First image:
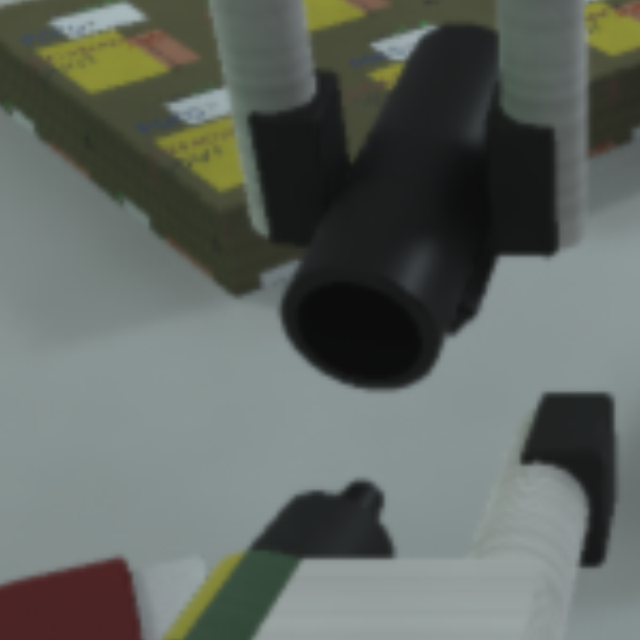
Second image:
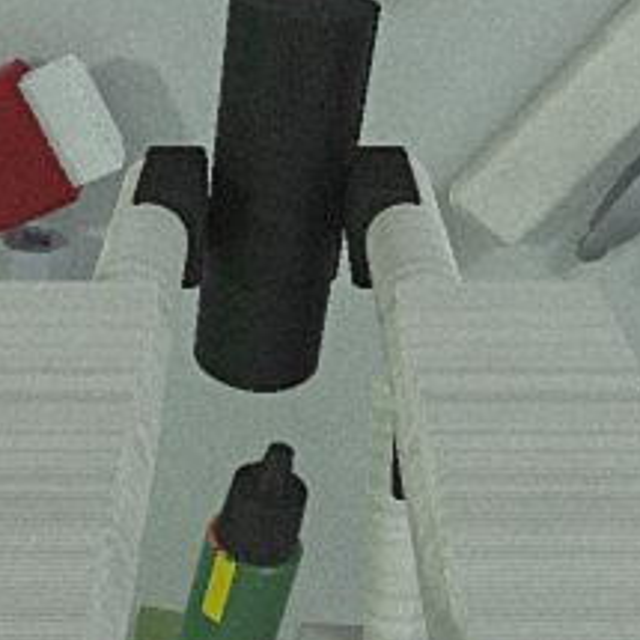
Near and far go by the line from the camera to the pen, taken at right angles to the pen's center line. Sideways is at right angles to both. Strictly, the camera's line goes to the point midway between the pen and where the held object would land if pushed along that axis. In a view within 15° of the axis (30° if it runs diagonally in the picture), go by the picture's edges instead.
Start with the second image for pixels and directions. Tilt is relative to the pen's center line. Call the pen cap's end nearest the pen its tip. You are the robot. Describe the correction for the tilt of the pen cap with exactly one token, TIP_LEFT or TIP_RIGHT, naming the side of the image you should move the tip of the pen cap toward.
TIP_LEFT

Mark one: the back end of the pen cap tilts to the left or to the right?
left

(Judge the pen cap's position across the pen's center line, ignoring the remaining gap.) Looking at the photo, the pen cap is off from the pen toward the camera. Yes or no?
Yes

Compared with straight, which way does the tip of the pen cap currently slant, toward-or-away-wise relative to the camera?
Away from the camera

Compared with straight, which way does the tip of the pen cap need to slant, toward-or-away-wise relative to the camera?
Toward the camera

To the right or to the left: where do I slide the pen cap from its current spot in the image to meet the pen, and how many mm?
To the right, 7.7 mm
